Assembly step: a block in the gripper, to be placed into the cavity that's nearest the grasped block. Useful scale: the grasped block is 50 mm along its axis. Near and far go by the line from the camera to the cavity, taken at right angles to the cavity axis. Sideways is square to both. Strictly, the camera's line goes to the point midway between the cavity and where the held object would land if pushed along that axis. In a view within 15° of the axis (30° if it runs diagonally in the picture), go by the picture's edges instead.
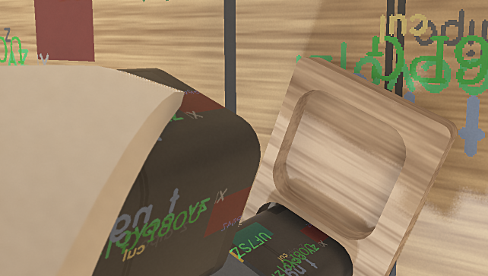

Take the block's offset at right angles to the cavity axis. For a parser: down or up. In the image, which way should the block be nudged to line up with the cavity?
down
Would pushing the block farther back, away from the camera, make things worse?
Yes
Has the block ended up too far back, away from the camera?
Yes
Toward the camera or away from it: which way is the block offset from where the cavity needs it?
Away
